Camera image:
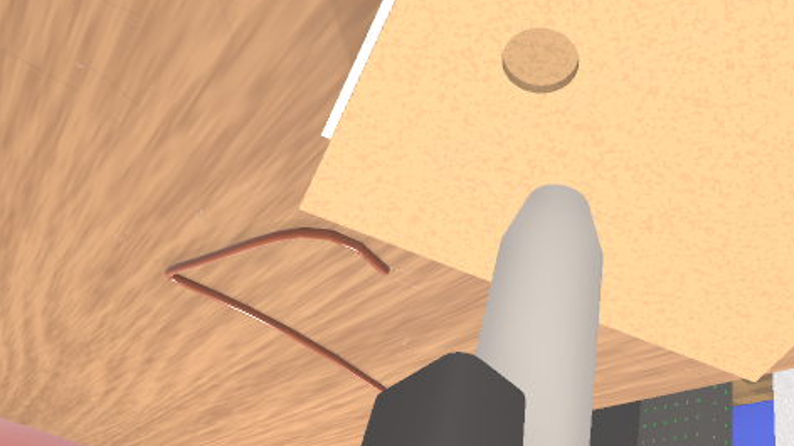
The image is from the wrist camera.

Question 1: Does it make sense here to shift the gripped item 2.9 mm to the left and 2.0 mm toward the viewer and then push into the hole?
No. Tilt the gripped item's tail end 6° to the right and 3° toward the viewer, pivoting on its leading end. Then make that move, and push it straight in.

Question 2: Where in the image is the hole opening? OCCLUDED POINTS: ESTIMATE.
(540, 61)

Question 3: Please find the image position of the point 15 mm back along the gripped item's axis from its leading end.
(540, 325)

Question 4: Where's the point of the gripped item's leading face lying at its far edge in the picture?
(556, 229)

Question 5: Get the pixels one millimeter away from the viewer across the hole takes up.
5.9

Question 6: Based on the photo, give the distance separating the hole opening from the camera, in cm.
10.5 cm

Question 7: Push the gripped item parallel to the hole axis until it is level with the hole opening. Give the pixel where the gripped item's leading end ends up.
(560, 73)

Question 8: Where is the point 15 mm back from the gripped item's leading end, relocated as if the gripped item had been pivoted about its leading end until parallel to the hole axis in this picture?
(555, 320)
